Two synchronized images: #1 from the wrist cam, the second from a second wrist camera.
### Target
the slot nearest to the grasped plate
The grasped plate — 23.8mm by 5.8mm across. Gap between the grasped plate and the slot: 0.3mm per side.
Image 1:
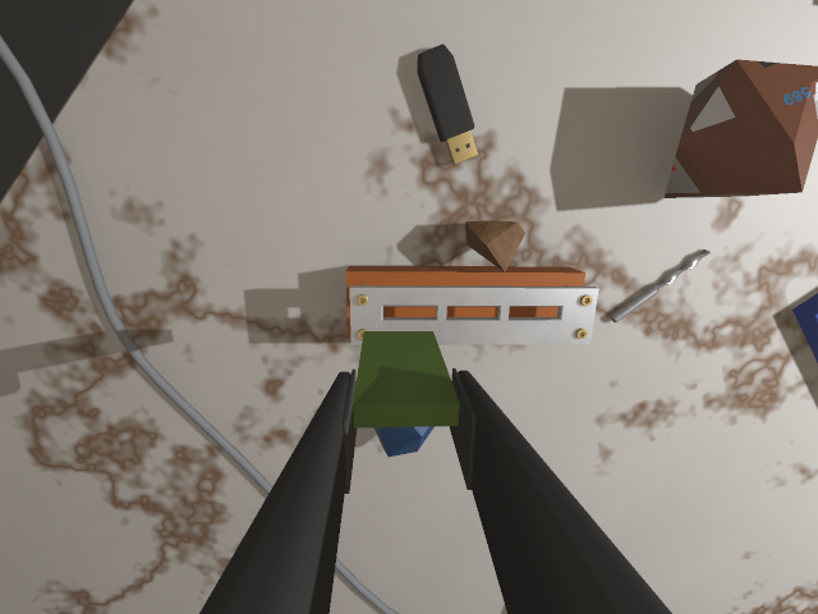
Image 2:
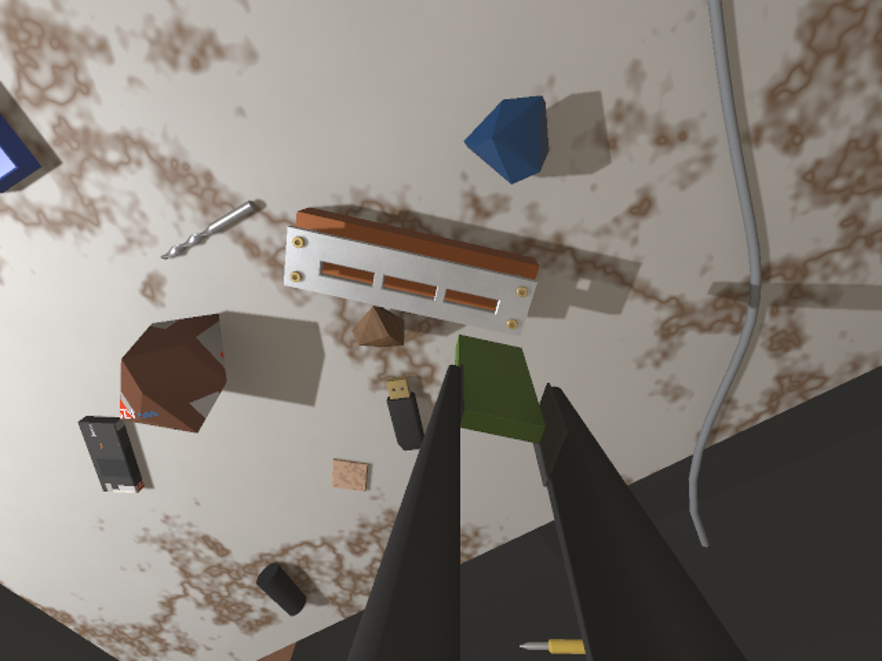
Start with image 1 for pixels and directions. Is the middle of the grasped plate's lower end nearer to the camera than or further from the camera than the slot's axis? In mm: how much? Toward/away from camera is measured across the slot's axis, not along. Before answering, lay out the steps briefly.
Image 1: leading end at (398, 339), slot at (409, 313)
Image 2: leading end at (488, 347), slot at (471, 301)
Let g be the gap along the axis, d the offset away from image 1's camera, and s the offset to the right in image 1
s ≈ -6.0 mm
In image 1 it looks 7.9 mm out along the axis: 0.29 g + 0.95 d + 0.06 s = 7.9
In image 2 it looks 17.5 mm out along the axis: 0.32 g - 0.94 d - 0.12 s = 17.5
Solving: g = 41.1 mm, d = -3.9 mm
=> 3.9 mm nearer
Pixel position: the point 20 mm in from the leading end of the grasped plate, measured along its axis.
(401, 362)
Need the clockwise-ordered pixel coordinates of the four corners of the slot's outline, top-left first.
(382, 306), (437, 306), (436, 320), (382, 320)
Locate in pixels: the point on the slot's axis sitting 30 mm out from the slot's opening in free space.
(415, 336)
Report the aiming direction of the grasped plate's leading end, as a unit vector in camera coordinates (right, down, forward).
[-0.06, -0.27, 0.96]
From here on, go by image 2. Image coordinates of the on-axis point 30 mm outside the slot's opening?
(472, 326)
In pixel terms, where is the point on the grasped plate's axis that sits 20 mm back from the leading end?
(492, 373)
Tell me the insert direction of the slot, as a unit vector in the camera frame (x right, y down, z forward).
[0.05, -0.39, 0.92]
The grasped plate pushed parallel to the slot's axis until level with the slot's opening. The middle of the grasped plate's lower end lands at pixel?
(483, 310)
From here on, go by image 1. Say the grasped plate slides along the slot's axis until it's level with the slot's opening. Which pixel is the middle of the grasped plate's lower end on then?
(395, 307)
